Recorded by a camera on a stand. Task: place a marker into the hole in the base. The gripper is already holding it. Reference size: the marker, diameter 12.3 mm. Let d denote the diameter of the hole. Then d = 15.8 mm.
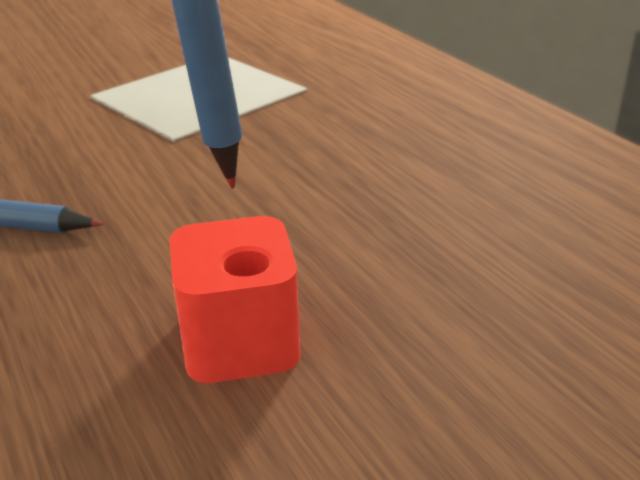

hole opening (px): (246, 260)
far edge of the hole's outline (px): (244, 248)
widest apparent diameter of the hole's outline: 46 px
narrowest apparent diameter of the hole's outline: 26 px
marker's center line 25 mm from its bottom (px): (218, 119)
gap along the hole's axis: 28.6 mm
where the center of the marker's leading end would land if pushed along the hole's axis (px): (239, 261)
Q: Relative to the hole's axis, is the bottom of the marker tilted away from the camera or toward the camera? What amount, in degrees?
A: 5° away
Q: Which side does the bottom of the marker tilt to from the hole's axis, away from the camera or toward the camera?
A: away
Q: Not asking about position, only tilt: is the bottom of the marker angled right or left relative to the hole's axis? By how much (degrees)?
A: 5° right
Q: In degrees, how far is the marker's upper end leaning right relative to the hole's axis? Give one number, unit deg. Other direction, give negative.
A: -5
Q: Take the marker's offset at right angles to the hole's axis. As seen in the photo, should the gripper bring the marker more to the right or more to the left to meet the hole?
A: It should bring it more to the right.
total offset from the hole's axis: 2.3 mm
